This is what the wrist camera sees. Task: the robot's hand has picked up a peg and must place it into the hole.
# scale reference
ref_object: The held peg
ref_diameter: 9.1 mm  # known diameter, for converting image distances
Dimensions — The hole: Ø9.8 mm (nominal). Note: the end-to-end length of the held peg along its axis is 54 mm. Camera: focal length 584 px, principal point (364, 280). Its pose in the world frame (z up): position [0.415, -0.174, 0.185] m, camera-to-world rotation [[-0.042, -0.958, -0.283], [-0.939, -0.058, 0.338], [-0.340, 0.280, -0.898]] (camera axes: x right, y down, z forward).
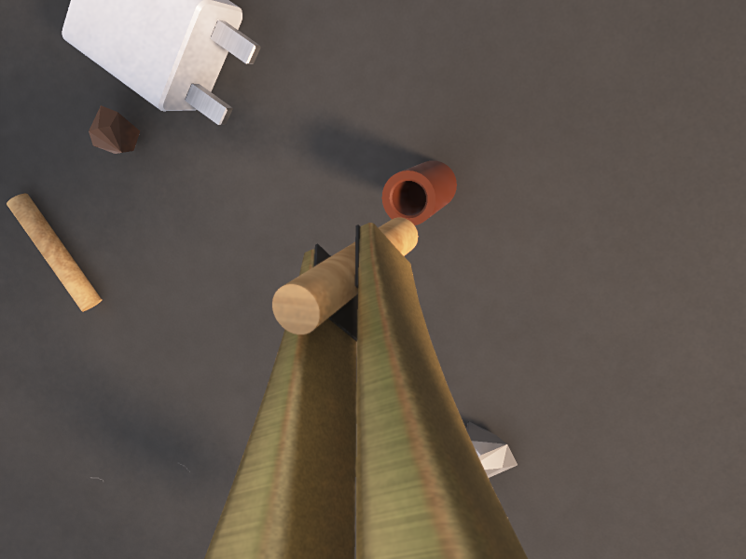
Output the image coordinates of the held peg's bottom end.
(400, 235)

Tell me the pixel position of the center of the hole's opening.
(408, 198)

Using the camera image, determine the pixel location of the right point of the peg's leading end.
(418, 237)

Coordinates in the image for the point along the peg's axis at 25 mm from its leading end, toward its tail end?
(361, 262)

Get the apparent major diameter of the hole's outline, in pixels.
36

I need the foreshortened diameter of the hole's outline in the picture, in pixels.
34

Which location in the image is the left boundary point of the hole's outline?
(391, 197)

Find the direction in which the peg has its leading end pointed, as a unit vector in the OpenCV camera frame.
[0.38, -0.30, 0.87]

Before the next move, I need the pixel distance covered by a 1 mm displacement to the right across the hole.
3.5

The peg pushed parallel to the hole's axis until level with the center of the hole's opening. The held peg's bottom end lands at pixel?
(419, 221)

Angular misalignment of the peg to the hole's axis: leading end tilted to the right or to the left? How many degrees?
3° right

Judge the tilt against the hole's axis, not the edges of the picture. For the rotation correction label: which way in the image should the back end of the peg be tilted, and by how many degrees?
Right, 3°

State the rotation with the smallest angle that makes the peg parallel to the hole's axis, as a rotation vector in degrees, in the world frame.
[3, 2, 0]

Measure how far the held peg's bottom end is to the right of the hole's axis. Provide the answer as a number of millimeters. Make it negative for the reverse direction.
3.3

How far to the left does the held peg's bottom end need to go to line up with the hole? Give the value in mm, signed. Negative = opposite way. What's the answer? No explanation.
3.3

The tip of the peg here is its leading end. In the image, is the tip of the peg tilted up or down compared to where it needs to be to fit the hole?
up

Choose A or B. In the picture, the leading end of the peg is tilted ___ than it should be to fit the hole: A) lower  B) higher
B

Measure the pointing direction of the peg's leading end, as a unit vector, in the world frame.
[0.03, -0.05, -1.00]

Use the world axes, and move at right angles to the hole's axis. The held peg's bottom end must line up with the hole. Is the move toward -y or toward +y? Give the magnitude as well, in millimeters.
3.1 mm +y

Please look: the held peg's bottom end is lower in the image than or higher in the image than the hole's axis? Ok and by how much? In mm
6.2 mm lower

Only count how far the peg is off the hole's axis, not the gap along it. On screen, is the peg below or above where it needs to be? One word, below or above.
below
